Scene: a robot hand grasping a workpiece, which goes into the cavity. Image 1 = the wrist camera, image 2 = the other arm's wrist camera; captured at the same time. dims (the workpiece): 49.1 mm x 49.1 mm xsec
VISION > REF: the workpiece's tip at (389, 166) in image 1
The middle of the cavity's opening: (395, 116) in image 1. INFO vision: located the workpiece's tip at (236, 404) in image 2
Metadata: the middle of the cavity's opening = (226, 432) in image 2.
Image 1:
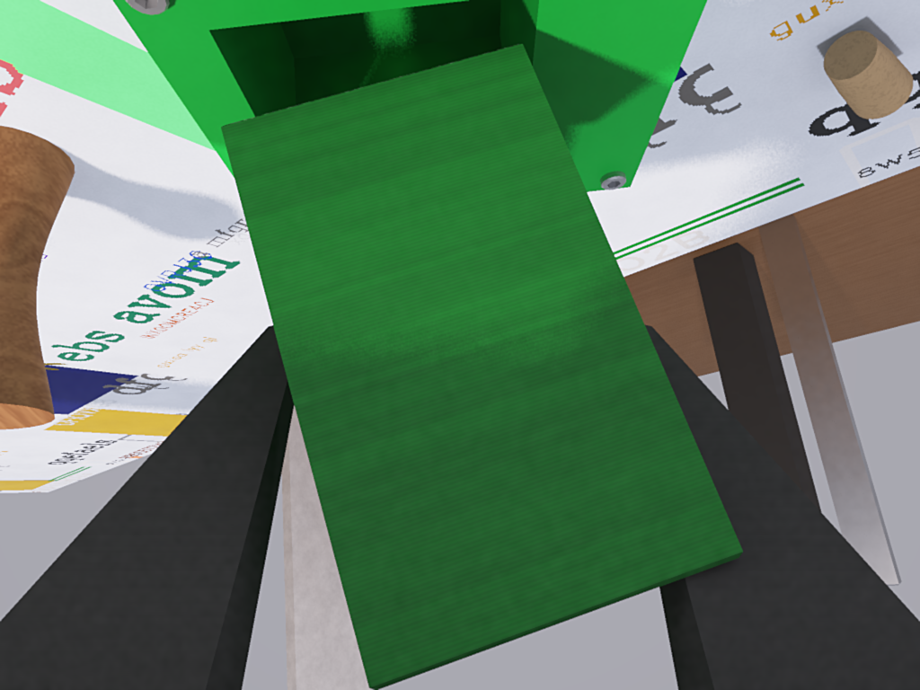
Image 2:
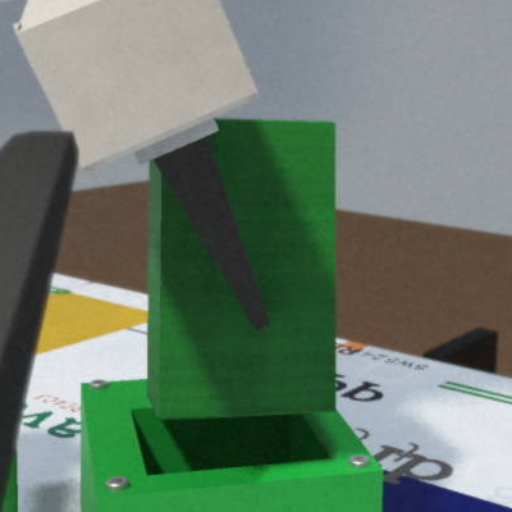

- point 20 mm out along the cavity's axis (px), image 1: (404, 207)
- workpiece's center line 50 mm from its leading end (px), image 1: (472, 409)
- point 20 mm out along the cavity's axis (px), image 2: (227, 368)
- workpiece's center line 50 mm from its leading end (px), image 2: (237, 236)
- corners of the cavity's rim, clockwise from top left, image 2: (130, 408), (290, 397), (331, 458), (146, 475)
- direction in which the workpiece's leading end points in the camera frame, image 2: [0.01, 1.00, -0.08]
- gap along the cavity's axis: 9.4 mm
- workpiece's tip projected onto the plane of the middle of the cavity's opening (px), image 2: (235, 434)
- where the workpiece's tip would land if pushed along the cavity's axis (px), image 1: (386, 125)
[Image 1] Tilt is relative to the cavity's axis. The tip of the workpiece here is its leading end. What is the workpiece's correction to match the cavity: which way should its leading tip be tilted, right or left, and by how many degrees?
Right, 12 degrees
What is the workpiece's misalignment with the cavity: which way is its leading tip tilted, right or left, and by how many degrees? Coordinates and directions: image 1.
Left, 12 degrees
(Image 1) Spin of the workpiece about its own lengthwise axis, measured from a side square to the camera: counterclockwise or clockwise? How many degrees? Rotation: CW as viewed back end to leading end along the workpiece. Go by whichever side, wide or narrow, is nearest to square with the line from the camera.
clockwise, 5°
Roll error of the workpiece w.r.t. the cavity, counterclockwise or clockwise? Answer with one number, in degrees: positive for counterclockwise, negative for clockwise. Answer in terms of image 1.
-2
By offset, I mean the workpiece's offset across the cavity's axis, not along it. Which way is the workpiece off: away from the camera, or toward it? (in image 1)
away
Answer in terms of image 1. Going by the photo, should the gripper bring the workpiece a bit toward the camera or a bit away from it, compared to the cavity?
A bit toward the camera, 2.7 mm.
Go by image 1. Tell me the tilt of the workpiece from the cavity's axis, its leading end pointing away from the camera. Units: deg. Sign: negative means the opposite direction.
0
